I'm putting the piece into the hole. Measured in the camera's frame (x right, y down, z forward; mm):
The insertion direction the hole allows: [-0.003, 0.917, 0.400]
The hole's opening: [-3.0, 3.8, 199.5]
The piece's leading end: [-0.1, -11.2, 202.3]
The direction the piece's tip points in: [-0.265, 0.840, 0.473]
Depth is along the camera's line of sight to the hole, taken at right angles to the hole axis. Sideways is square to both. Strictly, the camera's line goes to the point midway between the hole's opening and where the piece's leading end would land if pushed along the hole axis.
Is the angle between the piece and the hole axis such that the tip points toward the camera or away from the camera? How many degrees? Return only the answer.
Away, 6°
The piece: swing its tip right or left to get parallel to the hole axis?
Right
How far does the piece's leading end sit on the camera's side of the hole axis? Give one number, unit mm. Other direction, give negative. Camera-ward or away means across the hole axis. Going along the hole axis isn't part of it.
-9
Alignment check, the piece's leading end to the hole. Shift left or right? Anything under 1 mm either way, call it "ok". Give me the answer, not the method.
Left
